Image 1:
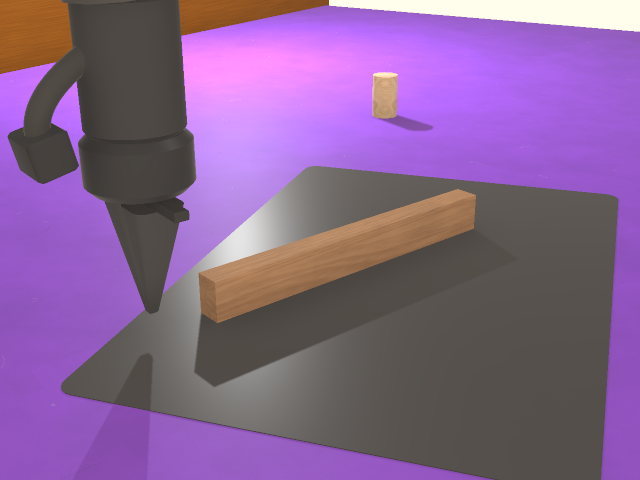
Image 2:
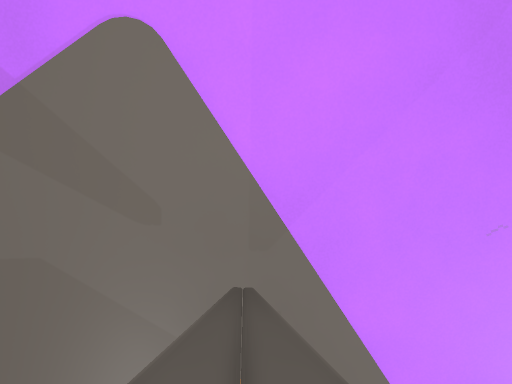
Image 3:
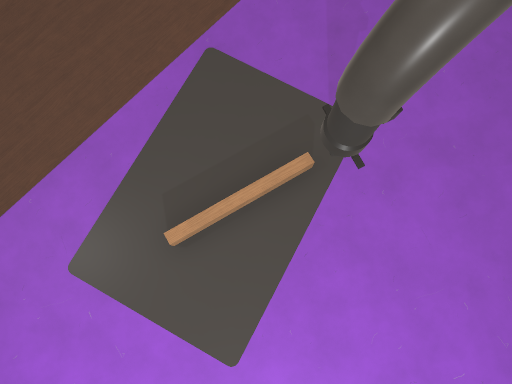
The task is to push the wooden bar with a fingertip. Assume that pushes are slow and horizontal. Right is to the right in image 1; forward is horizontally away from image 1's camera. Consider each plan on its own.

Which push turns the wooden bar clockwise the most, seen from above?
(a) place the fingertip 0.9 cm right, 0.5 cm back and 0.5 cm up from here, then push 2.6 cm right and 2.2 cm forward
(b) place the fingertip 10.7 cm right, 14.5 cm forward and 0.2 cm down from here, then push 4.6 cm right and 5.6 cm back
(b)
